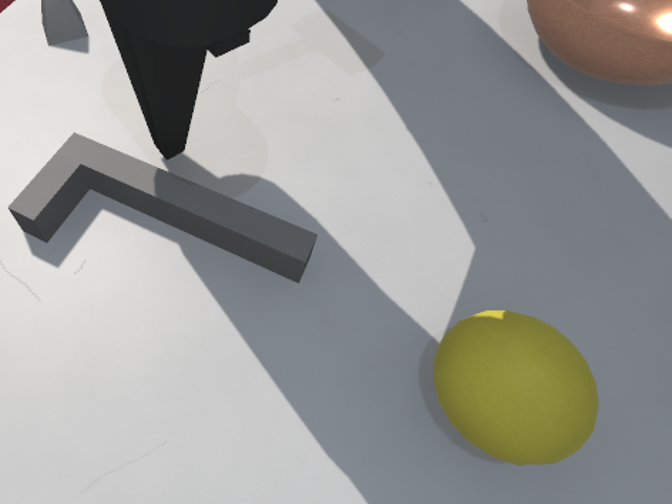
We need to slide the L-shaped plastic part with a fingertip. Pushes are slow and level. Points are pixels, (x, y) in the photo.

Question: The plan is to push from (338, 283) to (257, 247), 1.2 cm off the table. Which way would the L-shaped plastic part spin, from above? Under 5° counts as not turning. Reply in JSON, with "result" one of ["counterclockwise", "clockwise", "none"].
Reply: {"result": "none"}
